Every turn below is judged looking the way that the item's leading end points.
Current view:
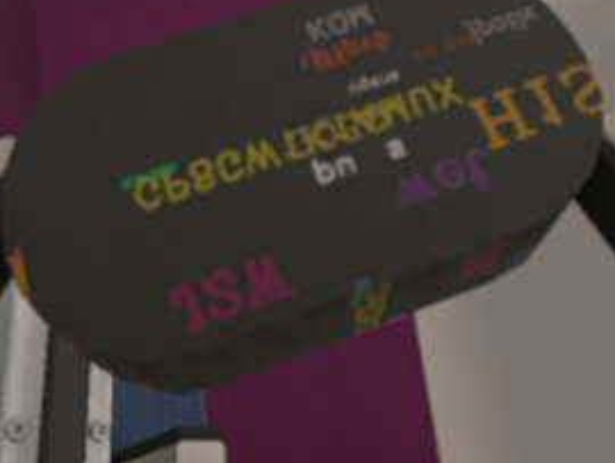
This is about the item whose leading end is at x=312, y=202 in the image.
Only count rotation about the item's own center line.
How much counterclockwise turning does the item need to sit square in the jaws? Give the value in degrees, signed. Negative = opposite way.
-18
